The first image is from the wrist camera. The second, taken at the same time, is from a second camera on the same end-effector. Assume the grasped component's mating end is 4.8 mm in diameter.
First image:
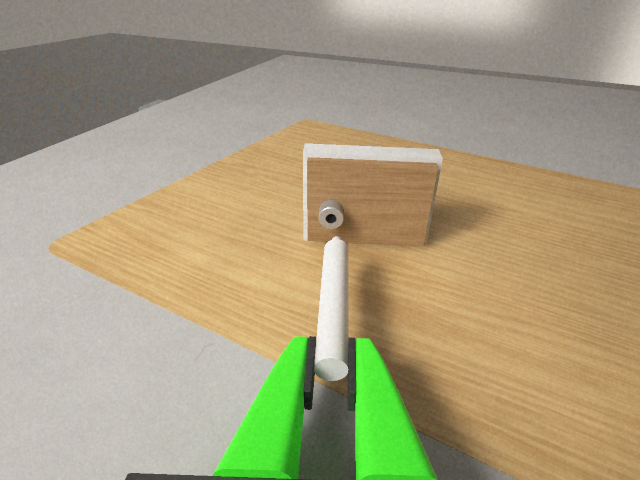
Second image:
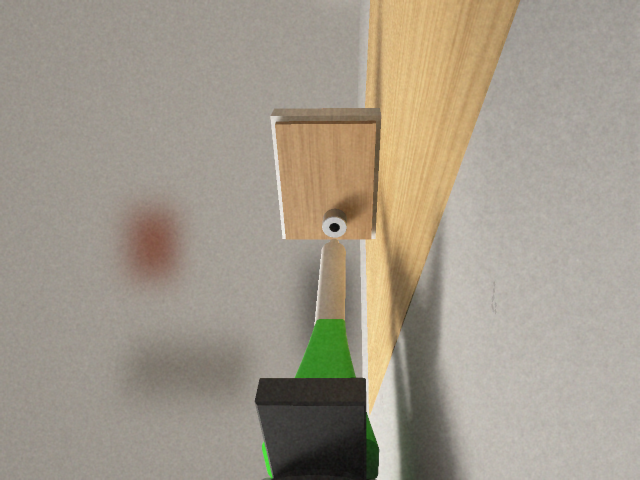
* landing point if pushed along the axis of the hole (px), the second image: (335, 221)
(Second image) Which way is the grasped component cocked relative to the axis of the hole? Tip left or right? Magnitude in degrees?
0°
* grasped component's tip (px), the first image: (336, 240)
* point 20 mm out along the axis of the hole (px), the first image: (329, 240)
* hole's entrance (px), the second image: (334, 227)
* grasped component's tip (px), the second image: (334, 242)
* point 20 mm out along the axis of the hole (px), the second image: (333, 249)
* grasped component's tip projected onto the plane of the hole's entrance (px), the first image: (337, 219)
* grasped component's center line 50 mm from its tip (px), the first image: (333, 313)
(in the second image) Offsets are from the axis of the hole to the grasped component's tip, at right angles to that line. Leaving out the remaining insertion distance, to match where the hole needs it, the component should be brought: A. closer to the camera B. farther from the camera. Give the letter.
B
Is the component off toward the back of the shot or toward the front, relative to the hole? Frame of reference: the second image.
Toward the front
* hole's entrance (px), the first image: (331, 218)
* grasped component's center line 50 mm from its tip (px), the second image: (330, 316)
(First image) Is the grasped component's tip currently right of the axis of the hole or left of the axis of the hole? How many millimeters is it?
right, 3.4 mm
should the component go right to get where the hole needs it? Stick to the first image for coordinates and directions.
no
